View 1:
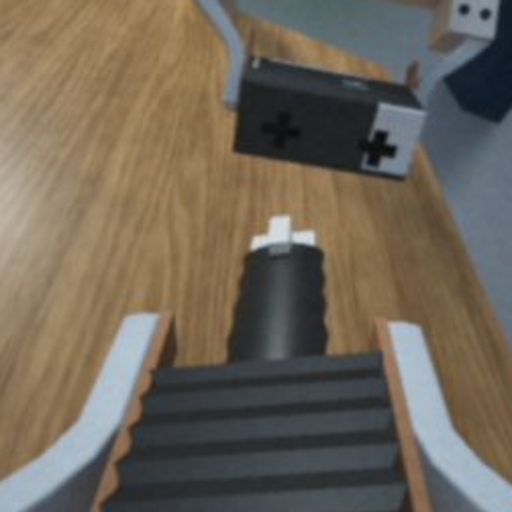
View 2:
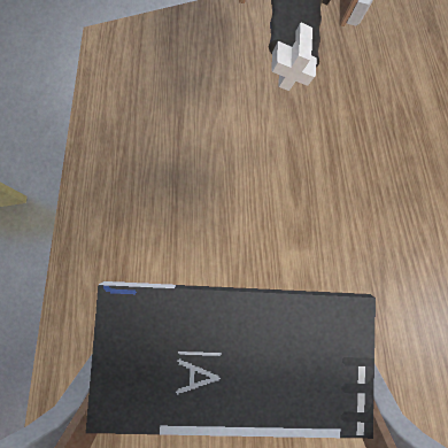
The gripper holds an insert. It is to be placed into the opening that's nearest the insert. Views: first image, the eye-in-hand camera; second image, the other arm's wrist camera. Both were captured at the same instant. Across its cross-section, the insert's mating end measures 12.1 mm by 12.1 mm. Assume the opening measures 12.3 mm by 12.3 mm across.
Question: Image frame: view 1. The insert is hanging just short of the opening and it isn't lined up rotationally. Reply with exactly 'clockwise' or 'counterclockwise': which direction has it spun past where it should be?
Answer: counterclockwise

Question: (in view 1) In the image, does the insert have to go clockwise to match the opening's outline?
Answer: Yes.

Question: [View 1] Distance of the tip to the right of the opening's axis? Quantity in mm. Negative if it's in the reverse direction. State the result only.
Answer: 3

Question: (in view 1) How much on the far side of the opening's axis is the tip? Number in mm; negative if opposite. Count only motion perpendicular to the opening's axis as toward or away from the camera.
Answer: -1

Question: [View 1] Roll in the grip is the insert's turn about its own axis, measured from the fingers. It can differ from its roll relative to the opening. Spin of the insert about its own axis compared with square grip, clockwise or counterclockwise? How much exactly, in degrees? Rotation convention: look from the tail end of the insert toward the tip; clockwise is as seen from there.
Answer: 11° counterclockwise

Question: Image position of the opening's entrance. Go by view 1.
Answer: (280, 131)

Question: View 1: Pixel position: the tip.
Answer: (284, 241)

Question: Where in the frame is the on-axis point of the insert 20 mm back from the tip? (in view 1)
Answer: (279, 312)

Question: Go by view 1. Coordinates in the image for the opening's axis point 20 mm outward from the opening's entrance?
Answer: (277, 158)

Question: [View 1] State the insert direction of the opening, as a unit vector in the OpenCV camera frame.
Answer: [-0.01, -0.48, 0.88]

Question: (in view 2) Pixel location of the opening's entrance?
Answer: (294, 290)

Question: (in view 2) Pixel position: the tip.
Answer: (293, 74)

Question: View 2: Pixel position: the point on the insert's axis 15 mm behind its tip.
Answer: (296, 24)

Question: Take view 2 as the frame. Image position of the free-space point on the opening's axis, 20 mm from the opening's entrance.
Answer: (297, 218)

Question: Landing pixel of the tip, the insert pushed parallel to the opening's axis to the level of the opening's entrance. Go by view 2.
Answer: (284, 289)

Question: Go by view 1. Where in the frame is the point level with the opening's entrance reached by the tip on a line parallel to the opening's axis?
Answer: (290, 129)

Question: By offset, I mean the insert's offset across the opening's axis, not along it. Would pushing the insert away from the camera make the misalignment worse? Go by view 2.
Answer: No

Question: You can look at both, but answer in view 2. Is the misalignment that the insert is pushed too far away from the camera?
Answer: No
